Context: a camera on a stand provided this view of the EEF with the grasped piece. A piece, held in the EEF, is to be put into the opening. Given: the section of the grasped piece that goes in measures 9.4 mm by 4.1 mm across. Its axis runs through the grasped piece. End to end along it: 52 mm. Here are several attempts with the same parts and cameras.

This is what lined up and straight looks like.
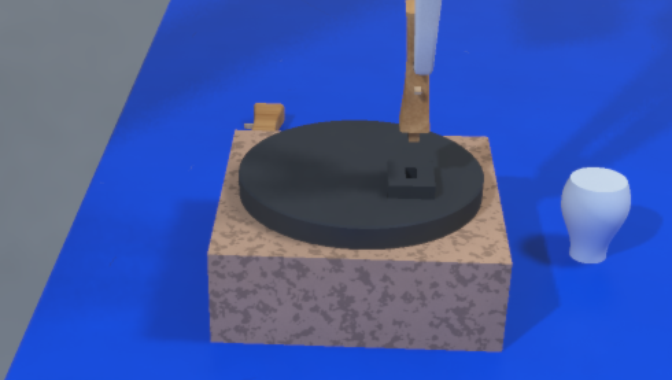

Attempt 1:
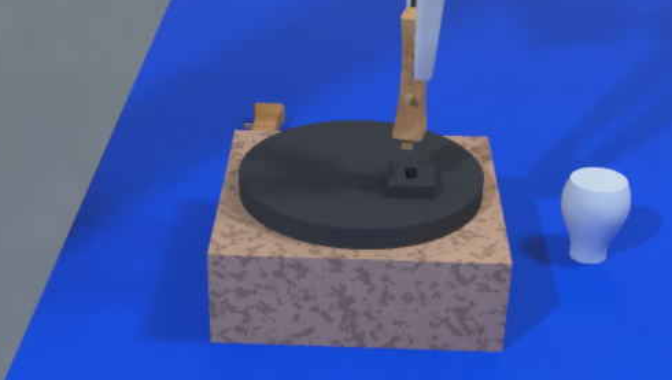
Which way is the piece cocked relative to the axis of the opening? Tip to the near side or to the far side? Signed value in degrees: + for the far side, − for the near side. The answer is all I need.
-2.2
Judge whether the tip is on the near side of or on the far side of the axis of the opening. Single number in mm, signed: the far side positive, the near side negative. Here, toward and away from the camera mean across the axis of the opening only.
-0.5
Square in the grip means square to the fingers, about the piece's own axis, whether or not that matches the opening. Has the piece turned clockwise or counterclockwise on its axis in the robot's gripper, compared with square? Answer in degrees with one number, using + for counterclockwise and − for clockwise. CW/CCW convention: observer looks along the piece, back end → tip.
-16.4
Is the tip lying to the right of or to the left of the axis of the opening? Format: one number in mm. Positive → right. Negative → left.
-1.8
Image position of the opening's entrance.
(411, 172)
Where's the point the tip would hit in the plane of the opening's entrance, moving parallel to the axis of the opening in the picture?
(406, 173)
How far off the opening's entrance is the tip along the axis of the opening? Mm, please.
12.1 mm

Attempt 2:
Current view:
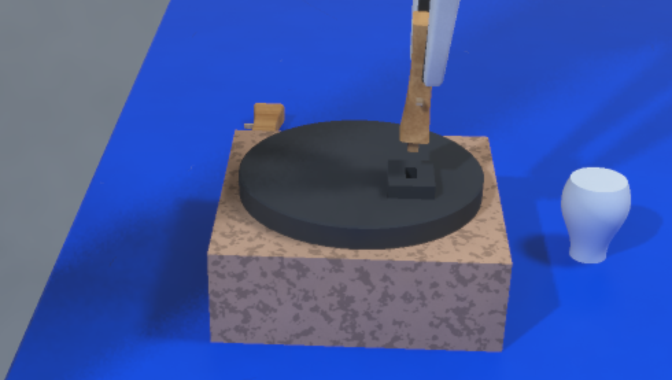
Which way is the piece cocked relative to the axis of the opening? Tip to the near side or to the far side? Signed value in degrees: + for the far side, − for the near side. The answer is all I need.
-0.6
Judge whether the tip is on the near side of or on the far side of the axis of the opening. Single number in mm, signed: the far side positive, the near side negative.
3.6
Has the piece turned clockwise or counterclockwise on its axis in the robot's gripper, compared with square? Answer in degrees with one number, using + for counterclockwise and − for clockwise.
-12.4
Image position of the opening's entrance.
(411, 172)
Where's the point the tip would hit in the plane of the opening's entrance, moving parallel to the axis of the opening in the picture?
(411, 168)
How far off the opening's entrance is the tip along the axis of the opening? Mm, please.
9.3 mm
